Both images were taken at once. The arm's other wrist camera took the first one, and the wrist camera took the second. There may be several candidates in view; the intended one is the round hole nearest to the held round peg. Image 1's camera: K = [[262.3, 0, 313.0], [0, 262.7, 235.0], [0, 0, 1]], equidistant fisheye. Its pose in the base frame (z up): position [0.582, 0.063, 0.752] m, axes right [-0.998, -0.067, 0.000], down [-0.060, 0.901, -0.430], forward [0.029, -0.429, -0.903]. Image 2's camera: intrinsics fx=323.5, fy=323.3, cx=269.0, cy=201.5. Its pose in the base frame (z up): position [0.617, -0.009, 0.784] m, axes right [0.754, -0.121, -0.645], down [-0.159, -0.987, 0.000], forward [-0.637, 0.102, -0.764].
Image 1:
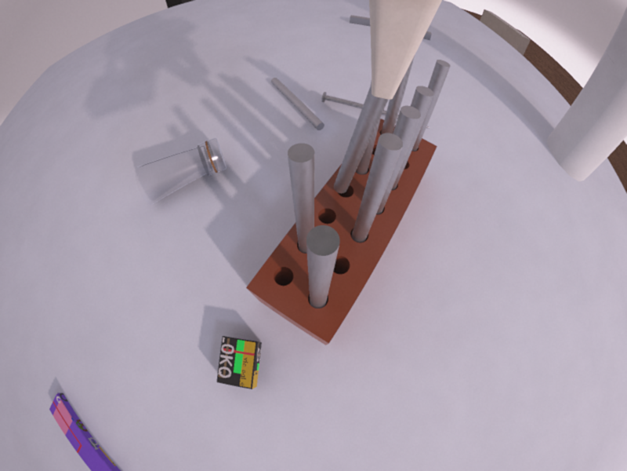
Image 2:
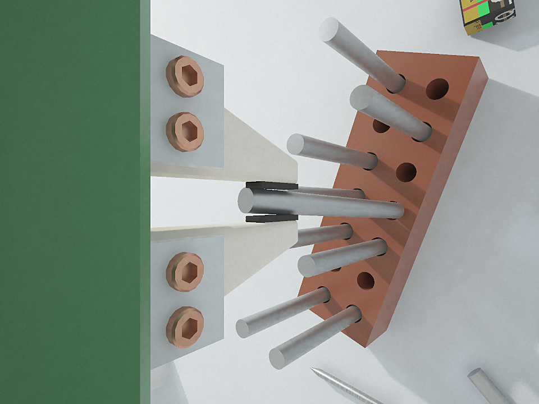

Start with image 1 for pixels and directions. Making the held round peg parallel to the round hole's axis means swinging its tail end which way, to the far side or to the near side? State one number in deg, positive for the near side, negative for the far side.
-3
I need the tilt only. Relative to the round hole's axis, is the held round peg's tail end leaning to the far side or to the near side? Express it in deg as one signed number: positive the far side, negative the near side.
-3
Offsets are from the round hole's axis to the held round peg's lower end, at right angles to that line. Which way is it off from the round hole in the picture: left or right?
Left
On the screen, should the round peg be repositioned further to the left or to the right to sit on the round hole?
It should be repositioned further to the right.
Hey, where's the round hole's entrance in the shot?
(345, 190)
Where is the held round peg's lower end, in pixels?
(340, 187)
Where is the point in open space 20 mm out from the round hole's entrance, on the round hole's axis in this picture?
(350, 160)
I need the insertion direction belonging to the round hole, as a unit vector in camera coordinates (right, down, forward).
[0.00, 0.43, 0.90]
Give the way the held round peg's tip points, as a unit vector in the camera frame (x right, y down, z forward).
[-0.12, 0.35, 0.93]
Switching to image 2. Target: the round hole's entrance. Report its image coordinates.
(391, 210)
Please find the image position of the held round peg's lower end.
(396, 210)
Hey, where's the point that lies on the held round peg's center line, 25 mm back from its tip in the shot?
(359, 208)
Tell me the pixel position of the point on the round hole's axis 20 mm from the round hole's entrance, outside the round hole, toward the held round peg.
(370, 211)
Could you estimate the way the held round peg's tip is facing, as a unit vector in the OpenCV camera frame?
[0.74, 0.05, 0.67]
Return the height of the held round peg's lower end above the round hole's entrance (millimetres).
2
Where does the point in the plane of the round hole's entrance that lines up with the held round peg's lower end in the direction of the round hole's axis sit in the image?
(398, 210)
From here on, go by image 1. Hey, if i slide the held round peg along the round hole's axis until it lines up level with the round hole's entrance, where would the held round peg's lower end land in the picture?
(340, 189)
